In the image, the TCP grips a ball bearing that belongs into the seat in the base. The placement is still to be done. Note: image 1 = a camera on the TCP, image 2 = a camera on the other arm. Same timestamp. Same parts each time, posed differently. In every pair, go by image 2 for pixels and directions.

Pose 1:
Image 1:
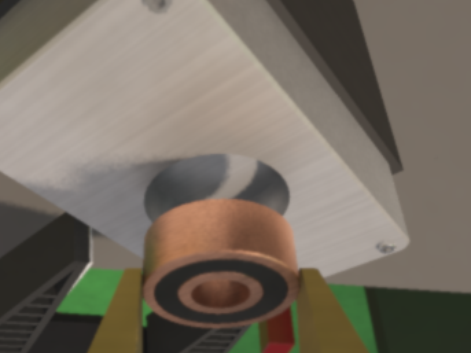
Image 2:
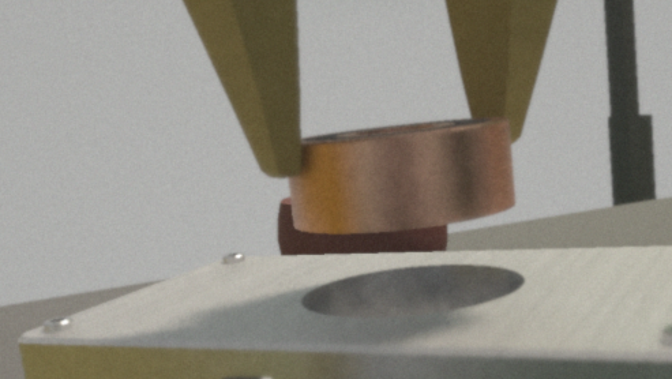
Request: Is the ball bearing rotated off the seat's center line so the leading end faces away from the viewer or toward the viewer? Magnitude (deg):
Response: 0 degrees
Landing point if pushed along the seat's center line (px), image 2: [411, 288]

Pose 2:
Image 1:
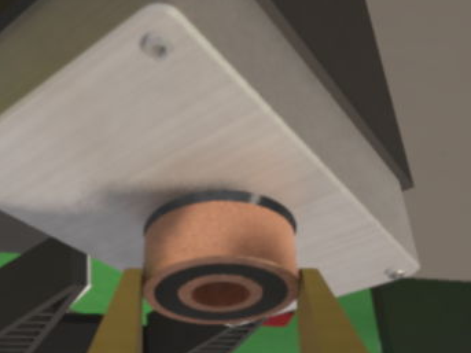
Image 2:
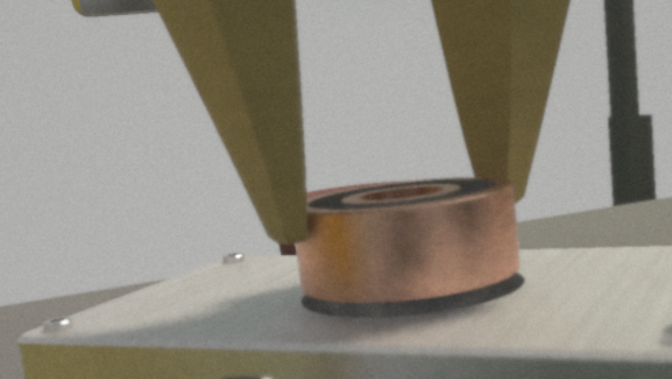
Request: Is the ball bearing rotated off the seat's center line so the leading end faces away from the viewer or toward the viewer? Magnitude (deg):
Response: 0 degrees
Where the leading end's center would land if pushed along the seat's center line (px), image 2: [411, 288]
